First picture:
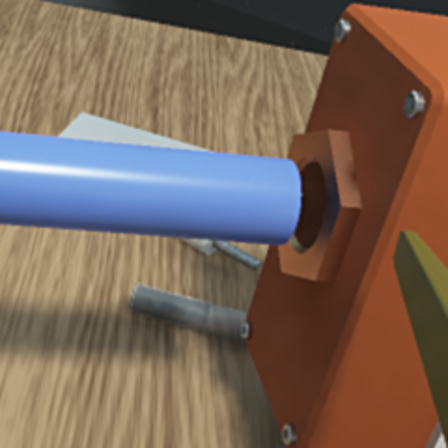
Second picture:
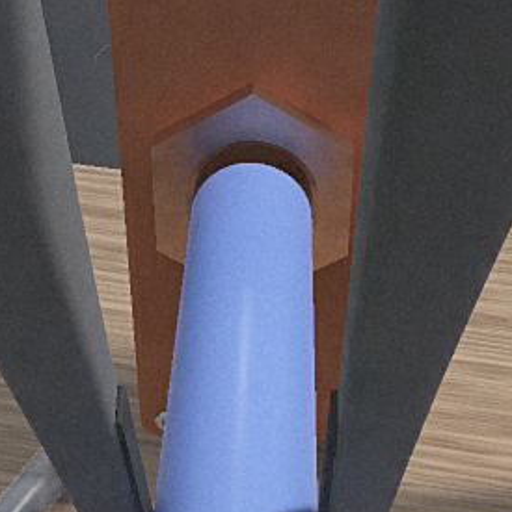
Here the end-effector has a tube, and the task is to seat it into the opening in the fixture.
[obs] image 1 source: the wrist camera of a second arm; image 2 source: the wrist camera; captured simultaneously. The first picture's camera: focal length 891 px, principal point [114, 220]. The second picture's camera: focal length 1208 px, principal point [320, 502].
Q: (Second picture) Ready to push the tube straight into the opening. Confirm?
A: Yes. It's lined up and straight, so slide it straight in.

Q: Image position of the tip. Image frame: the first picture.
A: [282, 202]

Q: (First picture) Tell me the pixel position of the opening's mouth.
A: [303, 204]

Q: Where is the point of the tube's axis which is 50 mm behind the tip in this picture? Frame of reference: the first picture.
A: [54, 182]

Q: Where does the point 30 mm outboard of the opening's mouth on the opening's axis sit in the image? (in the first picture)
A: [171, 193]

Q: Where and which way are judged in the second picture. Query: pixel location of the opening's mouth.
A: [252, 203]

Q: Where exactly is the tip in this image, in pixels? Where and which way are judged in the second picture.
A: [251, 218]

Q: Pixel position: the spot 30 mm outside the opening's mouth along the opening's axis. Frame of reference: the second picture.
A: [247, 307]

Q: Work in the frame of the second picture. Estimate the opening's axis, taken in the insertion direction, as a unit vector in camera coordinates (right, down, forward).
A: [-0.02, -0.67, 0.74]

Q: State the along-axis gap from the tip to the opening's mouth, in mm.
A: 4.8 mm

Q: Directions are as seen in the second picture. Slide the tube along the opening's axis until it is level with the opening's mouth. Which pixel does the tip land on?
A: [252, 203]

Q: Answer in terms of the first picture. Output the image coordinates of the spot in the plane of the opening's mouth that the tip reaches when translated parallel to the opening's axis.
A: [303, 204]

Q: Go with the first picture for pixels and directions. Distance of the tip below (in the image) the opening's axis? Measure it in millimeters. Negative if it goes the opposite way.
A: 0.0

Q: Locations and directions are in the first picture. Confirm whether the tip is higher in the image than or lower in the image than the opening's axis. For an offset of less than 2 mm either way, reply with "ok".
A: ok
